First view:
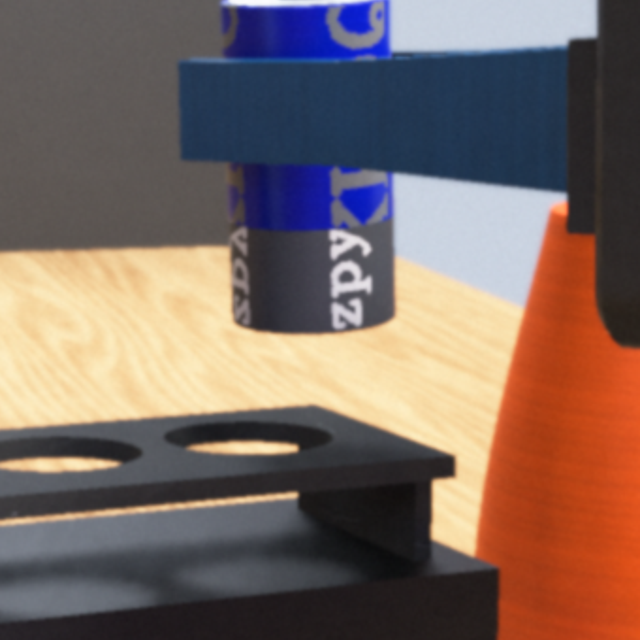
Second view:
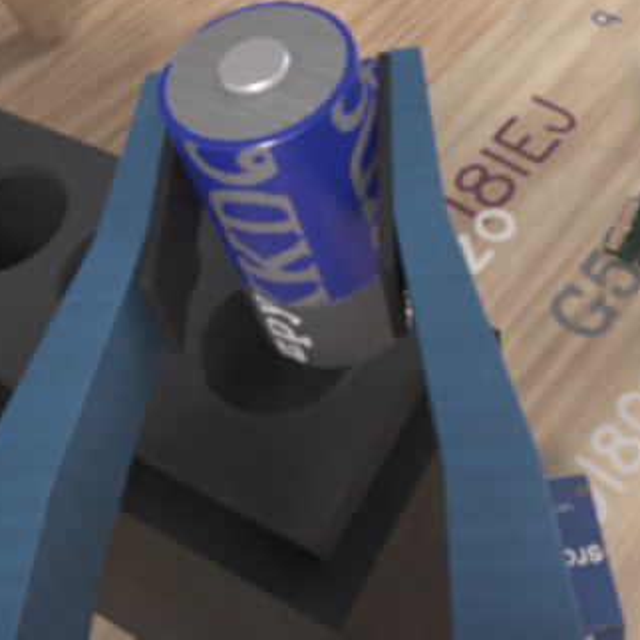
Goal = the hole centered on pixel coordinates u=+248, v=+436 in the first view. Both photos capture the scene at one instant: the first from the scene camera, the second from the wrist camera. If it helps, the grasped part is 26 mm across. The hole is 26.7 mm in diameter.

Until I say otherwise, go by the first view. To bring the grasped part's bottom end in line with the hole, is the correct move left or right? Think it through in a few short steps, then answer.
Leading end at [314, 319], hole at [248, 436]
Gap along the axis ≈ 17.2 mm
Pushed straight in, it lands at [312, 426]
Its miss has a component of 64.6 px right
Scale that way ≈ 6.31 px/mm
Offset = 64.6 / 6.31 = 10.2 mm
Final answer: Left
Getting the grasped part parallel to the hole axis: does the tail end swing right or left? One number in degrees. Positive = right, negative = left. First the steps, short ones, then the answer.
Leading end at [314, 319]
30 mm back along its center line: [308, 128]
If it were straight, that would be at [316, 127]
The difference has a component of 7.4 px left
At about 6.43 px/mm, that's 7.4 / 6.43 = 1.2 mm
Its tail end leans asin(1.2 / 30) = 2° that way, so its leading end points right
Final answer: 2
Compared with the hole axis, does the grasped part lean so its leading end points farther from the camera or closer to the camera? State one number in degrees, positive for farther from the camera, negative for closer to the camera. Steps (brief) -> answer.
If it were straight, the grasped part would be seen about 82° from end-on
It's seen about 78° from end-on
Its tail end leans 82 - 78 = 4° closer to the camera, so its leading end points farther from the camera
Final answer: 4
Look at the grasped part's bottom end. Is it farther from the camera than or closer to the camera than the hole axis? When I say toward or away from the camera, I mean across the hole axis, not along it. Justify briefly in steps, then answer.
The first view: leading end at [314, 319], hole at [248, 436]
The second view: leading end at [340, 293], hole at [276, 341]
Let g be the gap along the axis, d the offset away from the first view's camera, and s the offset to the right in the first view
s ≈ 10.2 mm
In the first view it looks 18.6 mm out along the axis: 0.98 g + 0.19 d = 18.6
In the second view it looks 11.7 mm across the axis (right is positive): 0.97 d + 0.26 s = 11.7
Solving: g = 17.2 mm, d = 9.3 mm
Final answer: Farther
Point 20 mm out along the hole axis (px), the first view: [248, 309]
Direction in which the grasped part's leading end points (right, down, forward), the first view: [0.04, 0.96, 0.29]
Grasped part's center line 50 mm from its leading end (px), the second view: [255, 69]
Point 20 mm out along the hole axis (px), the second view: [253, 272]
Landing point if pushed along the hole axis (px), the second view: [356, 352]
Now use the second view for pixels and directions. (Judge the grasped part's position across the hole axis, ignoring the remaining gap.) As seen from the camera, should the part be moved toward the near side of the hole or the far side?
far
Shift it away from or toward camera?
Away
